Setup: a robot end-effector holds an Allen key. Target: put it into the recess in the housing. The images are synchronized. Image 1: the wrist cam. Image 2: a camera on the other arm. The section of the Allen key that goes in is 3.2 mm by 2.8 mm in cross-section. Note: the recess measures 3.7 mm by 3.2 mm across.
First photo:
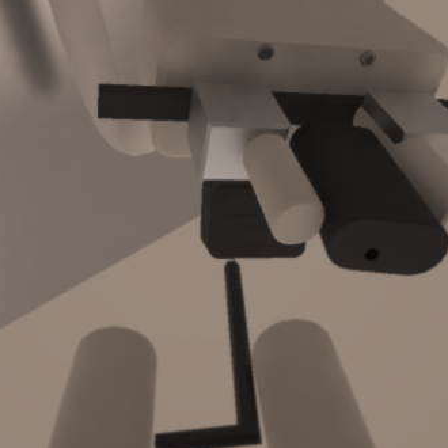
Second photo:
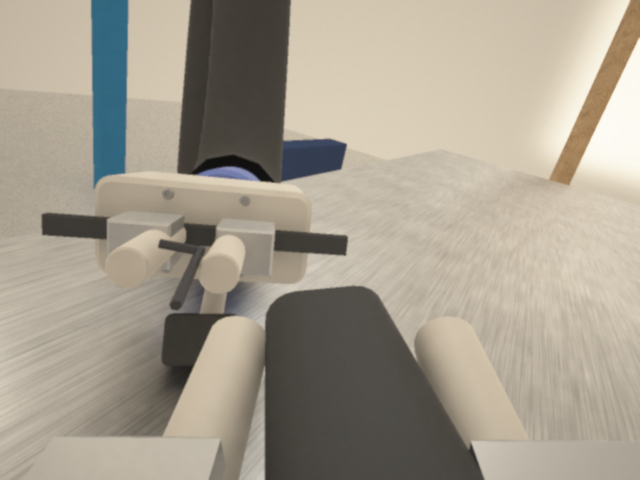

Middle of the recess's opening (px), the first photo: [371, 254]
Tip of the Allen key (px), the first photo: [231, 265]
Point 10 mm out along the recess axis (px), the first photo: [386, 283]
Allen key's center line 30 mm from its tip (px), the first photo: [244, 388]
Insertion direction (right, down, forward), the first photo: [-0.01, -0.51, 0.86]
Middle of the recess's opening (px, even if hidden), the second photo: [311, 309]
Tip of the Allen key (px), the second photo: [175, 305]
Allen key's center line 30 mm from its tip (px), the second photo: [196, 259]
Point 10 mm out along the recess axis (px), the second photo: [306, 289]
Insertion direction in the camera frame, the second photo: [0.14, 0.32, -0.93]
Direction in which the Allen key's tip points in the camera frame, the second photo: [0.14, 0.32, -0.93]
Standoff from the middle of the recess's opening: 10.6 mm
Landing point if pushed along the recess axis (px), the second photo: [164, 329]
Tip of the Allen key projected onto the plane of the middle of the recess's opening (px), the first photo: [228, 235]

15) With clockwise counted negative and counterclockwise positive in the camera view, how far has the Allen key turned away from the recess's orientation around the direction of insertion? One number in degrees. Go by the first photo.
+17°

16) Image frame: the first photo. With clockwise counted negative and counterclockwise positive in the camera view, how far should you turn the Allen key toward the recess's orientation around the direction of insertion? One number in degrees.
-17°

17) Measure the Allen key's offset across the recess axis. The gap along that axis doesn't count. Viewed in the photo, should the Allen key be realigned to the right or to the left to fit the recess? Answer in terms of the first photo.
Right

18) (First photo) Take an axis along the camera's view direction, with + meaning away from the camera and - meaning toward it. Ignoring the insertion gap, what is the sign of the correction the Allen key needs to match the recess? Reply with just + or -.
+

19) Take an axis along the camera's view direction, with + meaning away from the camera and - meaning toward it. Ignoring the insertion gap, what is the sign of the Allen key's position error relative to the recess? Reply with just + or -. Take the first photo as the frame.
-

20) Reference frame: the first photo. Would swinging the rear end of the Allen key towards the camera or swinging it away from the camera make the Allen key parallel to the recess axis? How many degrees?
0°
